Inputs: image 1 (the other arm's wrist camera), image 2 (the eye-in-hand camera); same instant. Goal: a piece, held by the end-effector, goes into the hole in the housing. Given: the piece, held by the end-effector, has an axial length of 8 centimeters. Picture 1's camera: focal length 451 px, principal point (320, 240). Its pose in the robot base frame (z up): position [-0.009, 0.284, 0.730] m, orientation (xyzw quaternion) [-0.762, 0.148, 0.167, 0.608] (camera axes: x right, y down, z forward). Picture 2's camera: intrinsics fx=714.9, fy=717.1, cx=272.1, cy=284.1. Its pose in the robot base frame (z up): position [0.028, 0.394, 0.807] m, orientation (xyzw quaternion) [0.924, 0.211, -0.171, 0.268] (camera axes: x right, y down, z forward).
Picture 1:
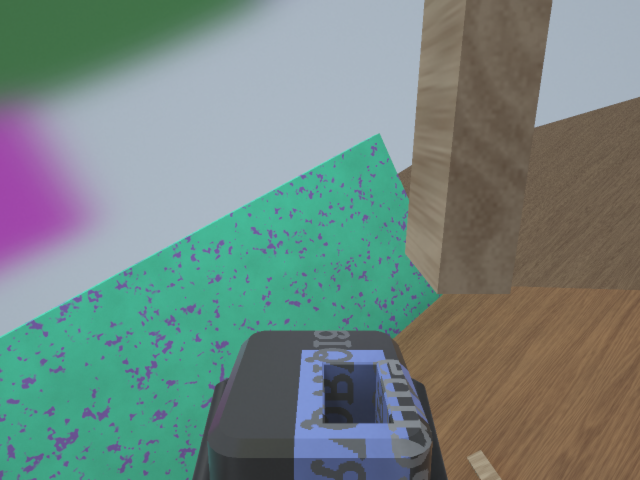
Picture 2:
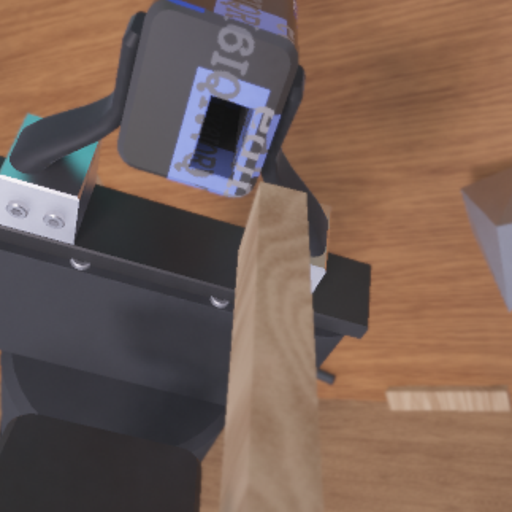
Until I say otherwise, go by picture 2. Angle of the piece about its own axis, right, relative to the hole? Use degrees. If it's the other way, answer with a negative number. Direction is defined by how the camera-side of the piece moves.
-3
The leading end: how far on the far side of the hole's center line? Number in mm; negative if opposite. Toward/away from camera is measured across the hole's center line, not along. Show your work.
Picture 2: leading end at (271, 222), hole at (221, 139)
Picture 1: leading end at (451, 271), hole at (353, 389)
Let g be the gap along the axis, d the offset away from picture 2's camera, and s the offset to the right in picture 2
s ≈ 10.0 mm
In picture 2 it looks 11.7 mm out along the axis: 0.43 g + 0.9 d - 0.08 s = 11.7
In picture 1 it looks 13.7 mm out along the axis: 0.86 g - 0.49 d + 0.15 s = 13.7
Solving: g = 17.4 mm, d = 5.6 mm
Final answer: 5.6
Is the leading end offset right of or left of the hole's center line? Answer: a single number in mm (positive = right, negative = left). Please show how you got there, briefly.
Leading end at (271, 222), hole at (221, 139)
Gap along the axis ≈ 17.5 mm
Pushed straight in, it lands at (273, 173)
Its miss has a component of 54.8 px right
Scale that way ≈ 5.49 px/mm
Offset = 54.8 / 5.49 = 10.0 mm
Final answer: 10.0
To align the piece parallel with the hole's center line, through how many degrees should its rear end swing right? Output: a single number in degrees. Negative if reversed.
-1
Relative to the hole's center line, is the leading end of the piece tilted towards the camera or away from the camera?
towards
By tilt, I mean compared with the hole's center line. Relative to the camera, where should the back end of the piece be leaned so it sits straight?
Toward the camera
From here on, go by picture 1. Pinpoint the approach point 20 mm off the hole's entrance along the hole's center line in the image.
(356, 243)
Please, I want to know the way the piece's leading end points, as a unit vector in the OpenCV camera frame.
[-0.02, 0.96, 0.26]
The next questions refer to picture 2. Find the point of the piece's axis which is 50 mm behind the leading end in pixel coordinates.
(267, 477)
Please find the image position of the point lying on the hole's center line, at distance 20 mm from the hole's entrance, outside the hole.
(211, 194)
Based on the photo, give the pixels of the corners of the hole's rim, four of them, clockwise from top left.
(211, 95), (254, 110), (230, 180), (189, 167)
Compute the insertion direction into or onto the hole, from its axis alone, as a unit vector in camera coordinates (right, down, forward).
[0.02, -0.59, 0.81]
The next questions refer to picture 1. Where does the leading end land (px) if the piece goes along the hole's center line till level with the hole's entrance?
(442, 403)
